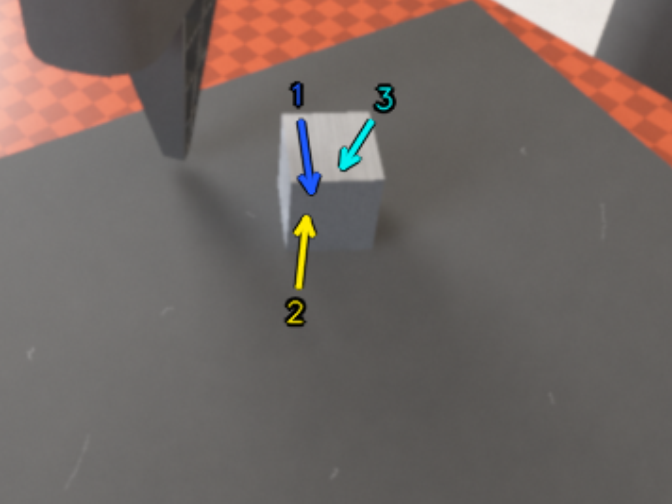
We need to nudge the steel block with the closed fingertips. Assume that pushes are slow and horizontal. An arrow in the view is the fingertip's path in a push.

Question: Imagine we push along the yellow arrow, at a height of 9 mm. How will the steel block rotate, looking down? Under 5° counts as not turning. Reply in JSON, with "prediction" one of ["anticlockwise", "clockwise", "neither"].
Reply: {"prediction": "clockwise"}

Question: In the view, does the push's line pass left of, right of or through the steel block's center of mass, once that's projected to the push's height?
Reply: Left of it

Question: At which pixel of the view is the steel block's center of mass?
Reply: [327, 182]

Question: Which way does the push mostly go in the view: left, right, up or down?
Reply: up

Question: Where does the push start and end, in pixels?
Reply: From [298, 286] to [306, 218]
